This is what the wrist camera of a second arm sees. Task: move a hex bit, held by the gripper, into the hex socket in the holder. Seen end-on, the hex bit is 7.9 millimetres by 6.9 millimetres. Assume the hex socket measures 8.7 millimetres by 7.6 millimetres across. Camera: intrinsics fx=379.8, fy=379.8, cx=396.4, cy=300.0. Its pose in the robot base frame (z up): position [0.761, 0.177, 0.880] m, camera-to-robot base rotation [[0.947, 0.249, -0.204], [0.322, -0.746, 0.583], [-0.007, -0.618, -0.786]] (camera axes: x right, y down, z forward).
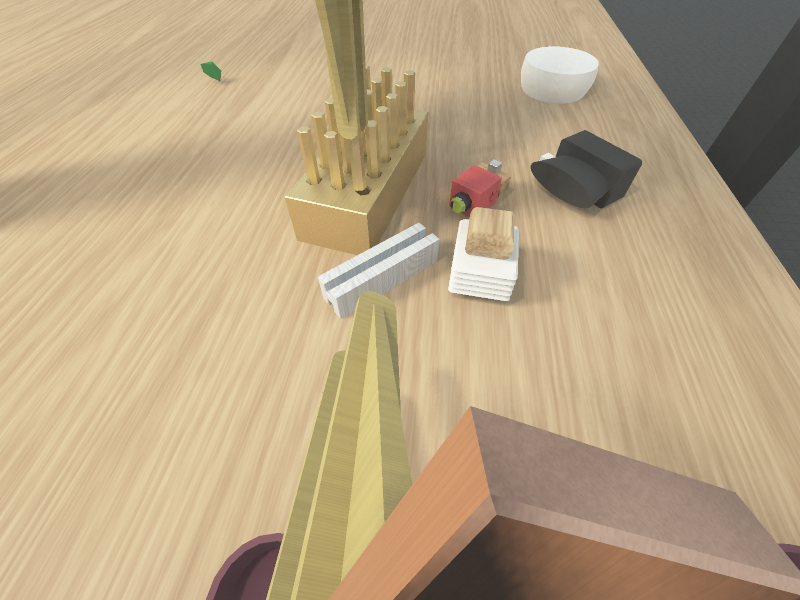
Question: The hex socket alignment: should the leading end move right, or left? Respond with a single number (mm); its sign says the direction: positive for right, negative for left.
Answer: 2
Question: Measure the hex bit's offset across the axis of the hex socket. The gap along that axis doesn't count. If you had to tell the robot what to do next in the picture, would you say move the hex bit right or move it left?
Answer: I'd say move it right.
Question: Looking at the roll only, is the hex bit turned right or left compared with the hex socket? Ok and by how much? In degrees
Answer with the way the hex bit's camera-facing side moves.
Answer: Can't tell exactly from this view: somewhere between 27 degrees left and 4 degrees right. A closer look or another angle would help.
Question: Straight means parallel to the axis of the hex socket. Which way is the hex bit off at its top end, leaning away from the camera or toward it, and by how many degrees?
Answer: Away from the camera, 10°
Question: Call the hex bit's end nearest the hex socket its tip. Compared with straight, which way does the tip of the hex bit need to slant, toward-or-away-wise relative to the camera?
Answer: Away from the camera
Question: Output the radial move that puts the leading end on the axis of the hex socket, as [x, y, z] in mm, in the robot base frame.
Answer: [2.4, 0.0, 0.0]
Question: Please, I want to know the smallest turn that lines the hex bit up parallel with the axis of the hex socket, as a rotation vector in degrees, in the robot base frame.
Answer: [9, 5, 0]
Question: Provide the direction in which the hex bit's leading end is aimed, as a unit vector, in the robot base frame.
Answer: [0.08, -0.16, -0.98]
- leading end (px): (360, 188)
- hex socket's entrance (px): (363, 190)
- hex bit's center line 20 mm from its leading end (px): (356, 156)
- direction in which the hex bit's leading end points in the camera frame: [0.03, 0.75, 0.67]
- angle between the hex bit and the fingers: 3 degrees
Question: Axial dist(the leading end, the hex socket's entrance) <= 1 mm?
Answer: yes
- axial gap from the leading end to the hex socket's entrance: 1 mm
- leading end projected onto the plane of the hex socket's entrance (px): (360, 189)
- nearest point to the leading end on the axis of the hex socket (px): (363, 189)
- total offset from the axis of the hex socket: 2 mm
